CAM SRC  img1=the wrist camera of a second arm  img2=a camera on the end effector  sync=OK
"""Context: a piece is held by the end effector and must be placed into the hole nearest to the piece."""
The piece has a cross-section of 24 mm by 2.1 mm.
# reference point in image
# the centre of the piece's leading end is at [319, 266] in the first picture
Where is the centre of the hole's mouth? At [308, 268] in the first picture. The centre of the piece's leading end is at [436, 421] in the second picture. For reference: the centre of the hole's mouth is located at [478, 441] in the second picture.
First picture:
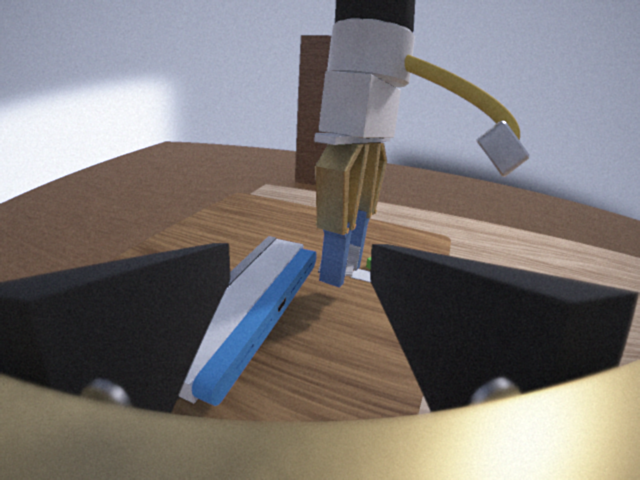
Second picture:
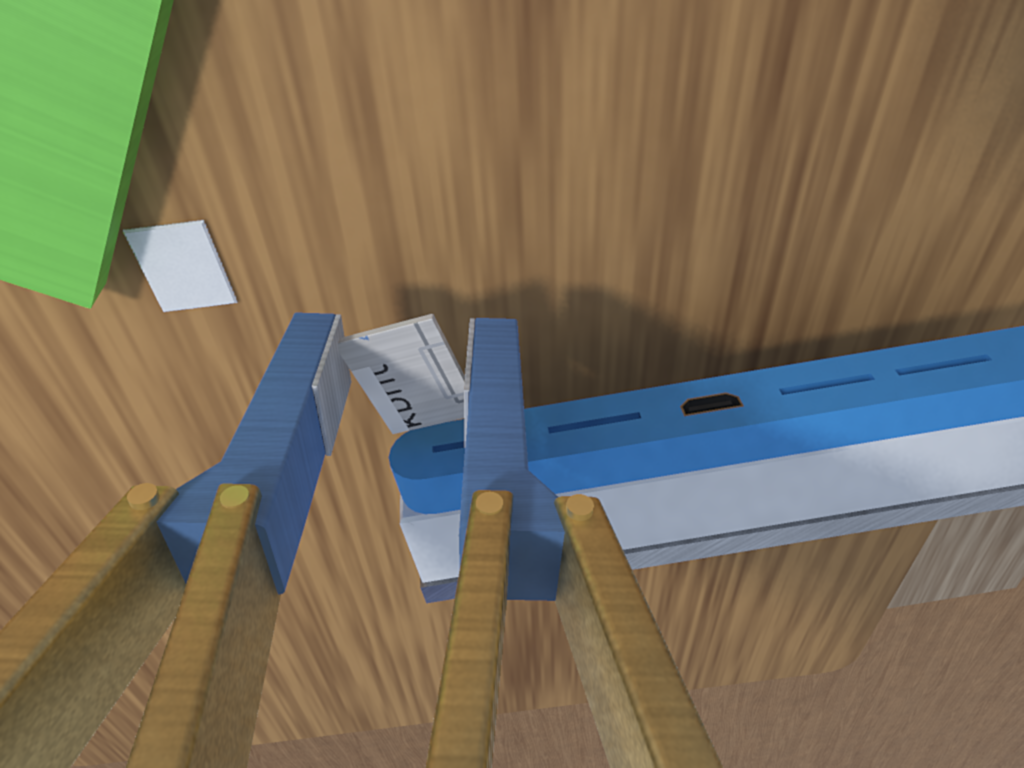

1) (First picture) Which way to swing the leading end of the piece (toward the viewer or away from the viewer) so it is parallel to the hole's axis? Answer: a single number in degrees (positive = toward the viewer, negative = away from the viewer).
-9
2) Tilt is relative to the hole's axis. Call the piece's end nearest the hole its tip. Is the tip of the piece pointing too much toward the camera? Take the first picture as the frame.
Yes
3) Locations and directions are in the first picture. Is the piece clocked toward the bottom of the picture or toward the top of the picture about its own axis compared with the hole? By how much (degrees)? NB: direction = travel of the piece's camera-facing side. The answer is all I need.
Up, 6 degrees
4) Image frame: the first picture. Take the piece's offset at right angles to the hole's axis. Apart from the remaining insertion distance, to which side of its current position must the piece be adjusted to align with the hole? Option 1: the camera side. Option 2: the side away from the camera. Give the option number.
1
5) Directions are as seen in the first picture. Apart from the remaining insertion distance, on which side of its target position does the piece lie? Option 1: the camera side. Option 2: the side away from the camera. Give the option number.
2
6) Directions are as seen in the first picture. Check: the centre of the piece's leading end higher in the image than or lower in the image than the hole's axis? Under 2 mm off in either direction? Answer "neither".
Higher
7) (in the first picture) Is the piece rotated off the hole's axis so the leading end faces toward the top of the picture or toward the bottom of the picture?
Down
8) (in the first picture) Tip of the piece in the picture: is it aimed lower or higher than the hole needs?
lower
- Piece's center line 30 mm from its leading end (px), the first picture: [351, 269]
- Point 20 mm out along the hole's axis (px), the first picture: [328, 272]
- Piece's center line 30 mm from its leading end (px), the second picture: [386, 335]
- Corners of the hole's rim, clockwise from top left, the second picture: [432, 446], [524, 431], [525, 437], [432, 452]
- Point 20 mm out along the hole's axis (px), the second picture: [465, 385]
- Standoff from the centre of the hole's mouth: 8 mm
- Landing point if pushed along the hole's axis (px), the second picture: [442, 443]
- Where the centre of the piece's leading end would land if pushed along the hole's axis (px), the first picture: [311, 264]
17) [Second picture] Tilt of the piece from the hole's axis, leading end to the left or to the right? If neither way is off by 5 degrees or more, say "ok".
Right
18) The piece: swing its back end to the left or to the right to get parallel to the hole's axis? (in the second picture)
Right
